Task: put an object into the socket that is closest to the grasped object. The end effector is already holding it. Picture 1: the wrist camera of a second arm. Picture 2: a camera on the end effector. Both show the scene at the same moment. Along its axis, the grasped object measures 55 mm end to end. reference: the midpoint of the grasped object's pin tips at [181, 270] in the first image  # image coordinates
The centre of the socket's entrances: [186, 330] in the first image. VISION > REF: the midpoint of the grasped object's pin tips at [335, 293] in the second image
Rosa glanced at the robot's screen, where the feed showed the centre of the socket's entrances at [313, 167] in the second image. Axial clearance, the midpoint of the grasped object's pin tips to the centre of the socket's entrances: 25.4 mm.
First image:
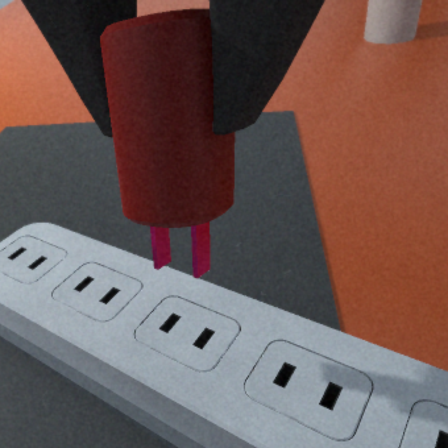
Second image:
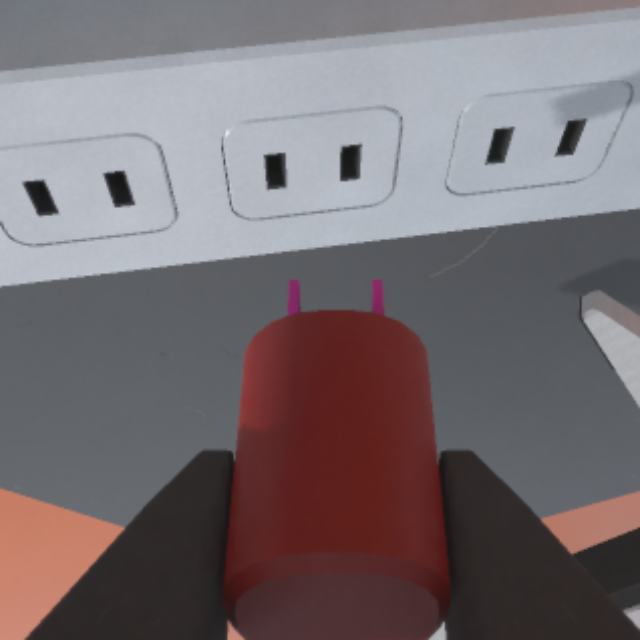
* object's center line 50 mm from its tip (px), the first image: [168, 49]
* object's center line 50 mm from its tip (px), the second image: [336, 583]
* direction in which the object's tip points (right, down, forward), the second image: [0.00, -0.79, 0.61]
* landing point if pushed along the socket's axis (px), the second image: [311, 168]
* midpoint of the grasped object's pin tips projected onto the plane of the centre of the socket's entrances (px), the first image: [185, 330]
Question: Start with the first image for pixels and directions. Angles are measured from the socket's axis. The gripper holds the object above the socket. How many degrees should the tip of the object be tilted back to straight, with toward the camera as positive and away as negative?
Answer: -16°
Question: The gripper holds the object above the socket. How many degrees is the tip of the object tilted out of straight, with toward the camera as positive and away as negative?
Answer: +16°
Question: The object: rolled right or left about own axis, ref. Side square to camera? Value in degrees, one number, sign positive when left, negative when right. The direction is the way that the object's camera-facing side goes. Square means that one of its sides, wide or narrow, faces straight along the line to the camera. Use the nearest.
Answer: +35
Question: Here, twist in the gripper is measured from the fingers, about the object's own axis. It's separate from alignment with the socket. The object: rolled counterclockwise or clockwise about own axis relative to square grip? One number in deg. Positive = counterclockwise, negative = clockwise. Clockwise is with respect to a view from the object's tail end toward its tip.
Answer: 0
